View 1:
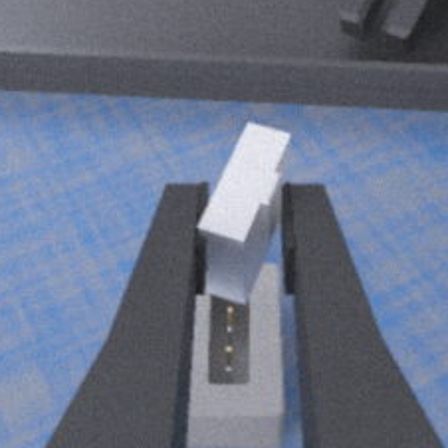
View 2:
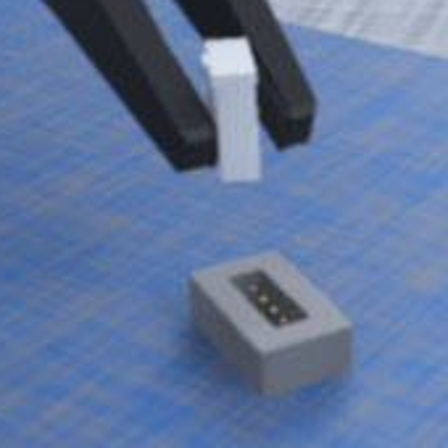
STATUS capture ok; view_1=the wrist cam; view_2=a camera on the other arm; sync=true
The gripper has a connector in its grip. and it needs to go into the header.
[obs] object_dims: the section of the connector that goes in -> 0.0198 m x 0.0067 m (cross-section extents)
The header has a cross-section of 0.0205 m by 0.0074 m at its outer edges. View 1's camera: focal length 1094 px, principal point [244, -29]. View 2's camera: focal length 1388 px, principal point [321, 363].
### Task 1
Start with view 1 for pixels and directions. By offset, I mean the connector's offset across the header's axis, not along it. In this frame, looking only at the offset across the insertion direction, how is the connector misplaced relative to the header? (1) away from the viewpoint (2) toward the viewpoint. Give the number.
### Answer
2

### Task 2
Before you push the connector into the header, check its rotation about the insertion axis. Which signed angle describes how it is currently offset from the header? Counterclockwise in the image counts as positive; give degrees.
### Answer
-21°

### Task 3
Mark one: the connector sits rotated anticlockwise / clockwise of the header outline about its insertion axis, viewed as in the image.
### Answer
clockwise

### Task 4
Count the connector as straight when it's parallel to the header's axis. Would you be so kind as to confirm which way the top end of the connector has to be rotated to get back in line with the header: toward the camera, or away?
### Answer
Away

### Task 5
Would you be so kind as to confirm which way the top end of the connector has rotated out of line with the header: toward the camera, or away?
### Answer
Toward

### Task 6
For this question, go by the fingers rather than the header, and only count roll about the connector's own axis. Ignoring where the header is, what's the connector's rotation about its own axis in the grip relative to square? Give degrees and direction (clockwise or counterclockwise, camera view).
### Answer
21° clockwise

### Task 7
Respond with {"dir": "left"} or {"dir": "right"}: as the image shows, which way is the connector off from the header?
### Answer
{"dir": "right"}
